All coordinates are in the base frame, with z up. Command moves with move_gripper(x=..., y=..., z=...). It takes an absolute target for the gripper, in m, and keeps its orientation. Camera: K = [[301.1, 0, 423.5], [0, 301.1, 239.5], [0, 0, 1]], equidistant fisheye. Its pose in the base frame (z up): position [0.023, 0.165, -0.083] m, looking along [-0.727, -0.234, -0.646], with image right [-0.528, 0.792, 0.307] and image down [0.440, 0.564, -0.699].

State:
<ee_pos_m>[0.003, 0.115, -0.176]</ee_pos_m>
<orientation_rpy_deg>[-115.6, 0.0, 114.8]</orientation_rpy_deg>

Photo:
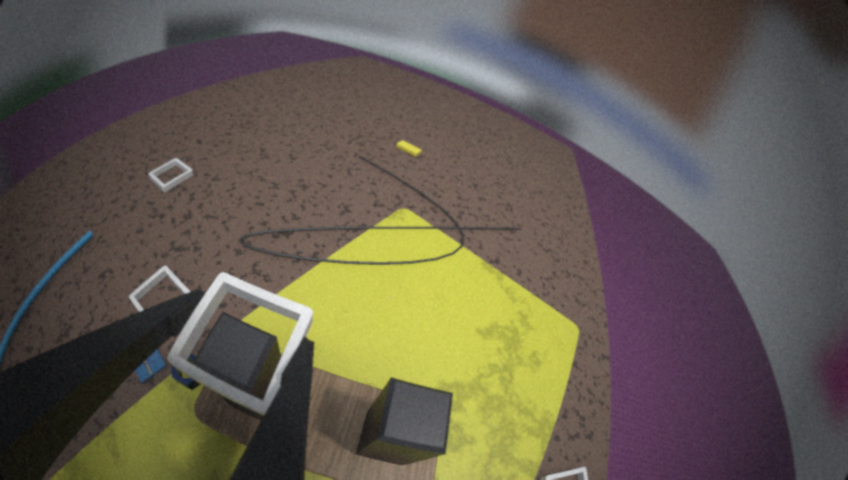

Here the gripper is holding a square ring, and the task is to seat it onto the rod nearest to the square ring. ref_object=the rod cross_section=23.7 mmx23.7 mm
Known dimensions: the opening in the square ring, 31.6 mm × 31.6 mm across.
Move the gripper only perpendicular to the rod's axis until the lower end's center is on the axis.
move_gripper(x=0.006, y=0.113, z=-0.176)
